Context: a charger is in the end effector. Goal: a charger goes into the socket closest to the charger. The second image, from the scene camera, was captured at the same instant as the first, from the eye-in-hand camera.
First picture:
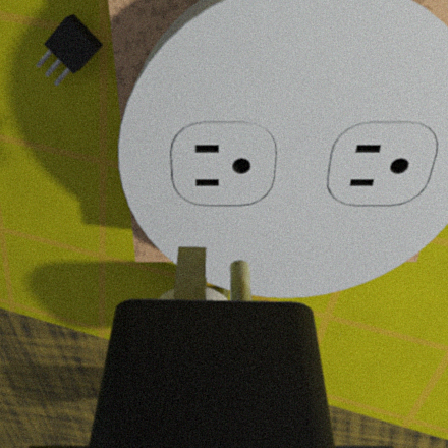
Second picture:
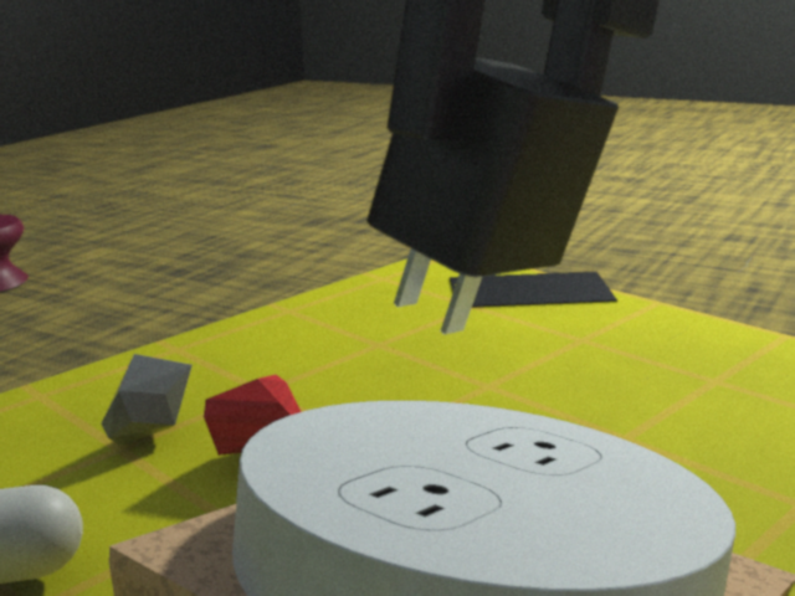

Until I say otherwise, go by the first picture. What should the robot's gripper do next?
Swing the charger's back end 14 degrees closer to the camera, pivoting on its leading end. Shift the charger 3.0 mm right and 2.0 mm closer to the camera. Then push it straight in.
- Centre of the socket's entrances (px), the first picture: (223, 166)
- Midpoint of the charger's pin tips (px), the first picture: (214, 263)
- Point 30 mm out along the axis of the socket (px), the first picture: (226, 225)
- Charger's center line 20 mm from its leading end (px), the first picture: (213, 350)
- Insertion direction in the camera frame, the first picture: [0.00, -0.46, 0.89]
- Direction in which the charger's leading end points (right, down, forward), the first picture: [0.02, -0.66, 0.75]
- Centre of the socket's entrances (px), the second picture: (420, 495)
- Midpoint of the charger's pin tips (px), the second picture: (442, 315)
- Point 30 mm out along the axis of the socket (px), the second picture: (435, 363)
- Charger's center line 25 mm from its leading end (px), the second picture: (479, 204)
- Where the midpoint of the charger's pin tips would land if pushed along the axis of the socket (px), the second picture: (420, 501)
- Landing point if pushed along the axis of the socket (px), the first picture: (213, 171)
